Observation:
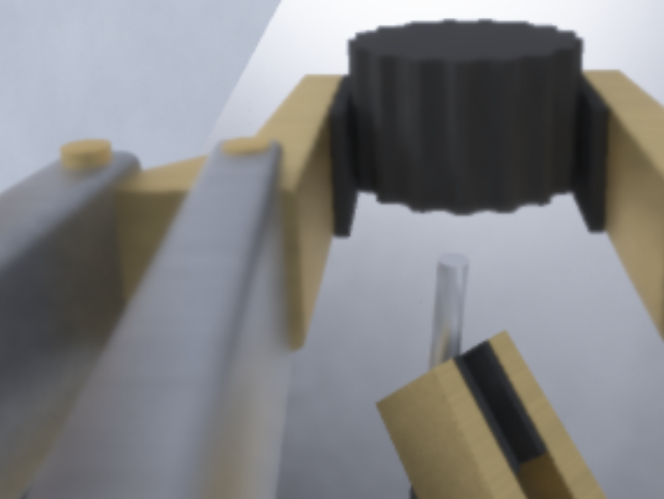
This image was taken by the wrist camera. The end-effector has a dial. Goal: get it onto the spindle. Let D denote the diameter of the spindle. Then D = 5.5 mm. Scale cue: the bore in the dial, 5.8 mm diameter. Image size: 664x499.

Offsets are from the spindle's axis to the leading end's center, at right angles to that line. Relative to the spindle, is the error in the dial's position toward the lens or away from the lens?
Toward the lens
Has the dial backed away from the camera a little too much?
No
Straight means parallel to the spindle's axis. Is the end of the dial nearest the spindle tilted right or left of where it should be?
right
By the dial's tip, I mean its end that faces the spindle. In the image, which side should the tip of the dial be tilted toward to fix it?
Left
